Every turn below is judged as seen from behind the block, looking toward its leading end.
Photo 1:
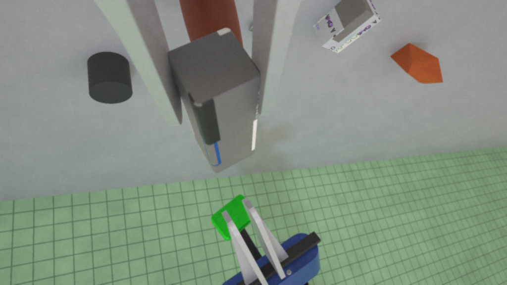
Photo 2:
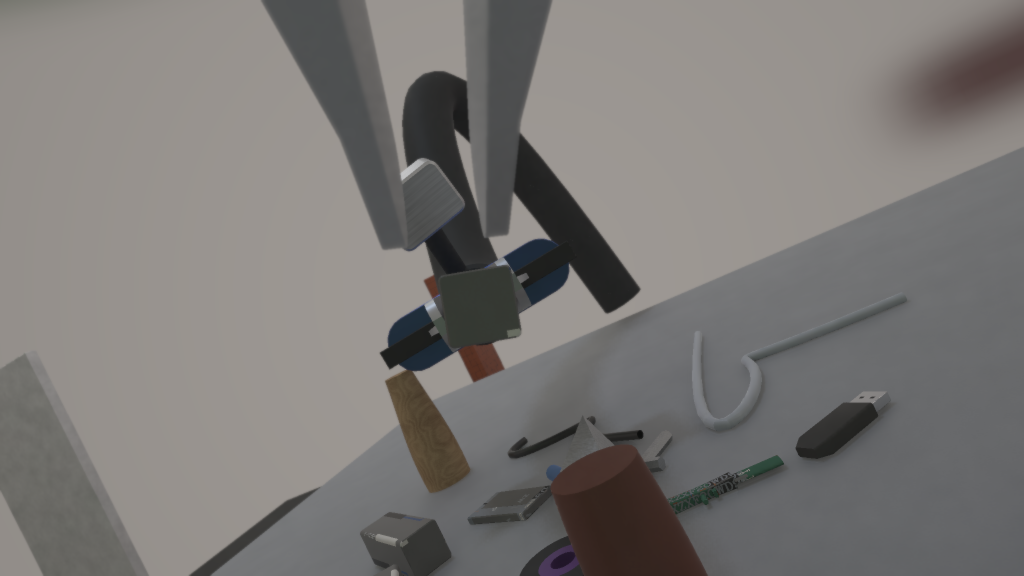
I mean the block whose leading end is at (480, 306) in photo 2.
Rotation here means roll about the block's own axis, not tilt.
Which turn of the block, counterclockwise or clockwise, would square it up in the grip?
clockwise
